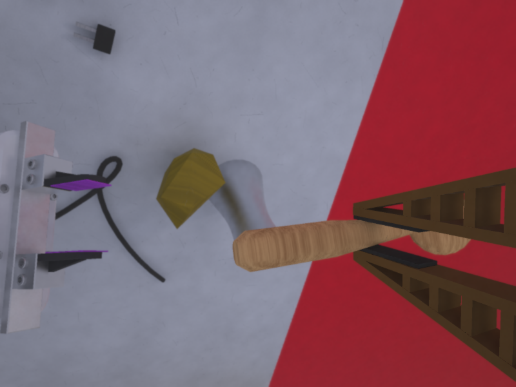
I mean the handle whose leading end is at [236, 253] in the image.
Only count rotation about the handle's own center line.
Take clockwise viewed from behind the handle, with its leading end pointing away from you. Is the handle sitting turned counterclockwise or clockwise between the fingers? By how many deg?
15 degrees clockwise

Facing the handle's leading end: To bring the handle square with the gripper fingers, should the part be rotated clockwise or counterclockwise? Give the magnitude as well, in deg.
15 degrees clockwise

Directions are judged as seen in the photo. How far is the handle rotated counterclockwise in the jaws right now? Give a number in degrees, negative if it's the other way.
+15

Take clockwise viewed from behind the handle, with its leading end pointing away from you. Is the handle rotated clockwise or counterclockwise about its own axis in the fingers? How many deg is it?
15 degrees clockwise
